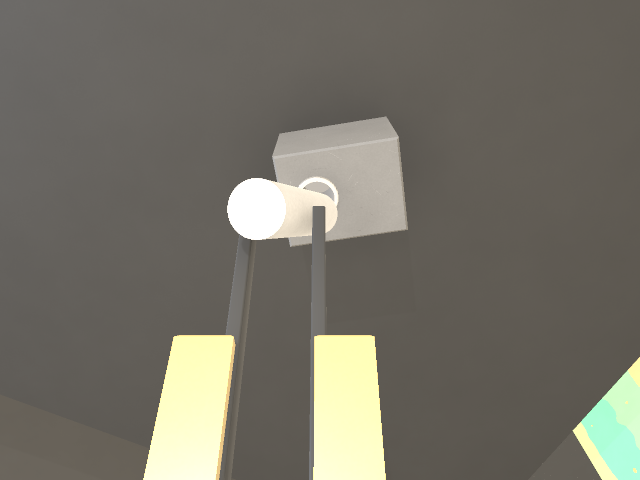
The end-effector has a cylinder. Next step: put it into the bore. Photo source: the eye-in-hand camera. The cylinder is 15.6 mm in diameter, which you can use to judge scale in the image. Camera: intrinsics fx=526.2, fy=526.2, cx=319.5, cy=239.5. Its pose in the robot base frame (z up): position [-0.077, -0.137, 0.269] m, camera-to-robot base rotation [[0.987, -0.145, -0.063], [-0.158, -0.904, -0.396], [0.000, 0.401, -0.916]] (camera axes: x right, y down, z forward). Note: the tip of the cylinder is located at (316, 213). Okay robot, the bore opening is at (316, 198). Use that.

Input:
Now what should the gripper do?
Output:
Tilt the cylinder's tail end 14° right and 22° to the far side, pivoting on its tip. Move the cylinder 0.008 m to the far side. Then guide it straight in.
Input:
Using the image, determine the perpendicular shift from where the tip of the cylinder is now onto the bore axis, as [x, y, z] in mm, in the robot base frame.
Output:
[-1.5, -7.9, 0.0]
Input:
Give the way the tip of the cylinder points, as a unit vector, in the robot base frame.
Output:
[0.17, -0.40, -0.90]
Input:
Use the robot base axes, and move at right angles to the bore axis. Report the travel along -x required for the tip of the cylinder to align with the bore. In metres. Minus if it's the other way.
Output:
0.002
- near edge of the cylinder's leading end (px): (319, 193)
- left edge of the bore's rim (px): (299, 198)
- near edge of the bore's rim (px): (317, 181)
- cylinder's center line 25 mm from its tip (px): (298, 212)
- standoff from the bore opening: 0.040 m
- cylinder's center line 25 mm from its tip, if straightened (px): (316, 240)
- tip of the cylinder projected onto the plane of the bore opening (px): (317, 181)
